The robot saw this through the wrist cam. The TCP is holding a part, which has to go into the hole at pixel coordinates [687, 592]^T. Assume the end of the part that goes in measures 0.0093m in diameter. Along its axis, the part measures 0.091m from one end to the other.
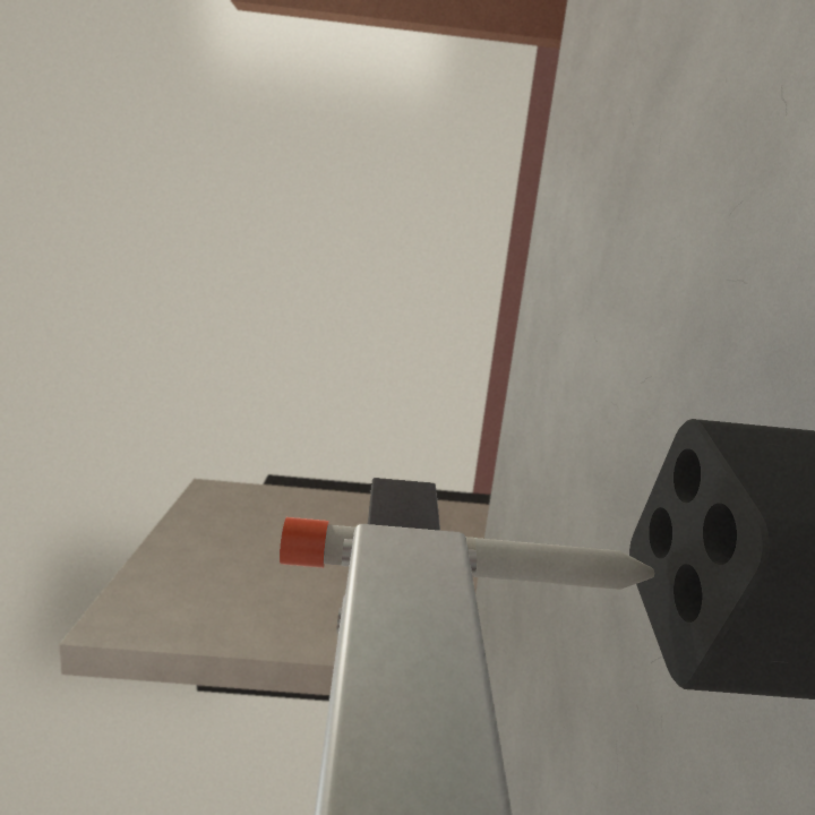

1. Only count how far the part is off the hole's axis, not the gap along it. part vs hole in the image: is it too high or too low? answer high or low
high

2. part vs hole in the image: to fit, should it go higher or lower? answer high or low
low

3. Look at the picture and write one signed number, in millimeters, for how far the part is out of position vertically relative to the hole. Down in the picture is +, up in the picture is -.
-3.9 mm

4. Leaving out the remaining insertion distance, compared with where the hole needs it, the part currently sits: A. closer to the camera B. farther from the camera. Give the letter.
B

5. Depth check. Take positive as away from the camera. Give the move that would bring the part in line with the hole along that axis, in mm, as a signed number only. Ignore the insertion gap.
-8.8

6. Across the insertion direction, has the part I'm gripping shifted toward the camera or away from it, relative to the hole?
It has shifted away from the camera.
